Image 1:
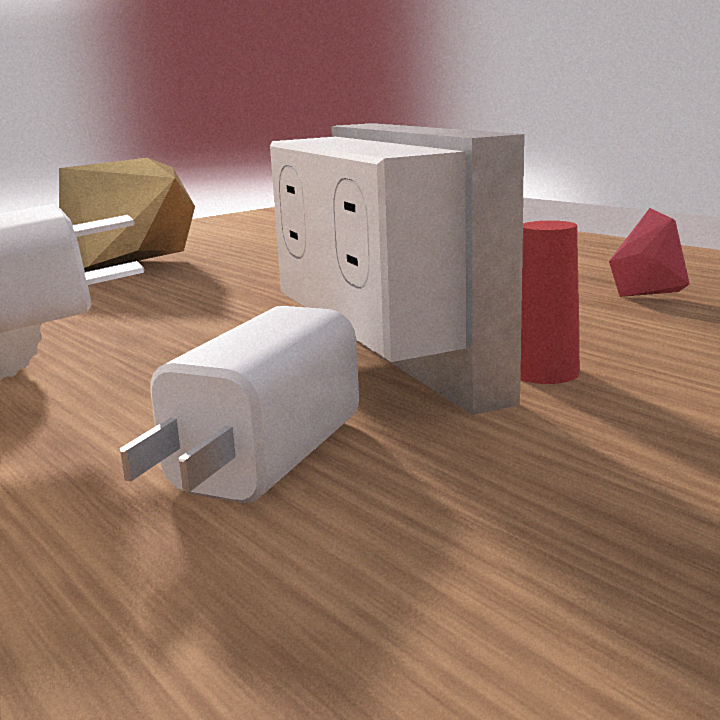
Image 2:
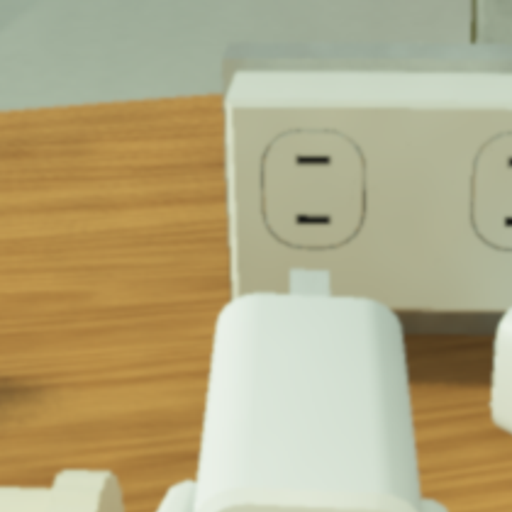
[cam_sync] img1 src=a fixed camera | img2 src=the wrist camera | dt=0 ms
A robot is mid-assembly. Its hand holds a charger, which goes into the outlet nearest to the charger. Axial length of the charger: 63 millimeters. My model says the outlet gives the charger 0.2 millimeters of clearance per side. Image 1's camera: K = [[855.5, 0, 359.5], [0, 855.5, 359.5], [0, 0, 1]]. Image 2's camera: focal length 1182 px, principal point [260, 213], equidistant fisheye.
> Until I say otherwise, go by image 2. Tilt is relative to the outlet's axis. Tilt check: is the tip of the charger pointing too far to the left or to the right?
left

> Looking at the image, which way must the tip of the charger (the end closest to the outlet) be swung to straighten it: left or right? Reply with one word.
right

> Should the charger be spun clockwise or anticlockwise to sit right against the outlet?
anticlockwise

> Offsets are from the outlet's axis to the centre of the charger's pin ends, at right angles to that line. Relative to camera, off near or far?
Far

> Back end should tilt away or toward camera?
toward

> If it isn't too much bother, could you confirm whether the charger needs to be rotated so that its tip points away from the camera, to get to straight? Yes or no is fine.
Yes

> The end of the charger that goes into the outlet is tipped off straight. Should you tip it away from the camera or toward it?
away

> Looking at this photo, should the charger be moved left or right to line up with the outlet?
It should be moved left.

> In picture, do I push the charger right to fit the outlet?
No

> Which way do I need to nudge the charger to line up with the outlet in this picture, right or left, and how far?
Left, 1.2 mm
